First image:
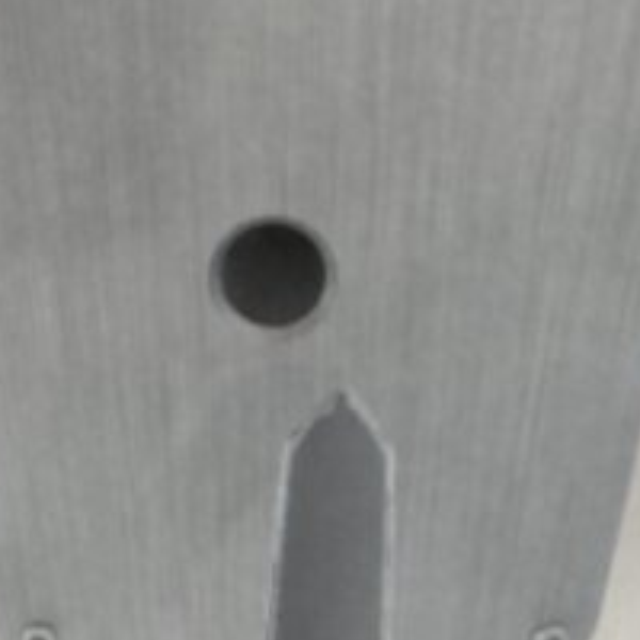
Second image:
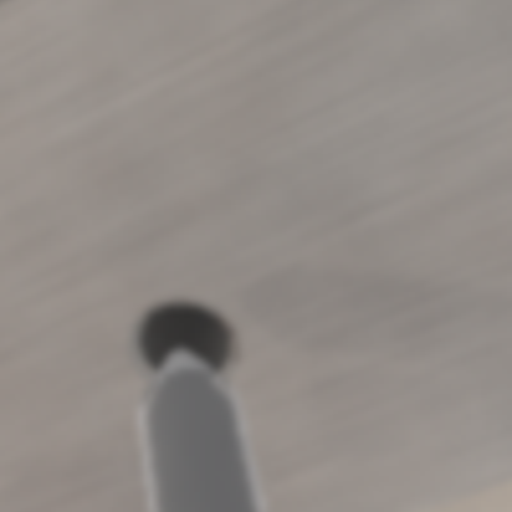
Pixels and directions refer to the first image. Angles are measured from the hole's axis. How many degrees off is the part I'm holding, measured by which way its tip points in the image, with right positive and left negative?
4.7°
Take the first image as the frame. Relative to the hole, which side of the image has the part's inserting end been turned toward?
Right
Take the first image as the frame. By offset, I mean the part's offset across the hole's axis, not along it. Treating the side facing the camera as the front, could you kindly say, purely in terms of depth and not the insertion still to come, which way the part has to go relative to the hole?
Toward the front
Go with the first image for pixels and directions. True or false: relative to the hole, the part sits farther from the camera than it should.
True
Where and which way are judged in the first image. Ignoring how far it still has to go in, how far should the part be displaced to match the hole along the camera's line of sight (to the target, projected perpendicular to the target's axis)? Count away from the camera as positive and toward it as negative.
-5 mm
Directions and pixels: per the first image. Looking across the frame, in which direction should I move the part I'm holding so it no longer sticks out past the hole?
To the left.
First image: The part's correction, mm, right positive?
-6 mm
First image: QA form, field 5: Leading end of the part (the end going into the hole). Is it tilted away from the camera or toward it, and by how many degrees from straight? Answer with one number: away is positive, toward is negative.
-8.4°
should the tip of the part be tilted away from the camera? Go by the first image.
yes
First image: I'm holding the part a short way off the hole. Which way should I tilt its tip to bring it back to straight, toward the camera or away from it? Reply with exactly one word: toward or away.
away
